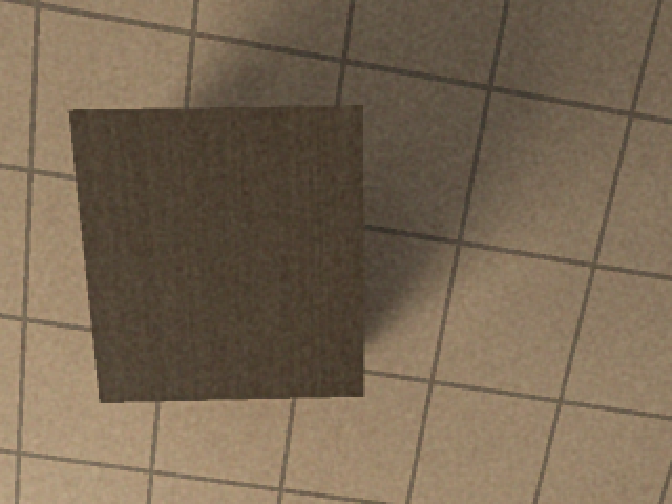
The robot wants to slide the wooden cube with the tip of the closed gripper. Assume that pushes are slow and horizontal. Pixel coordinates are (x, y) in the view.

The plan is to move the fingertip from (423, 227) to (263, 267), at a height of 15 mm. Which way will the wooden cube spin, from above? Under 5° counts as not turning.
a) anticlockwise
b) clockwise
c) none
c
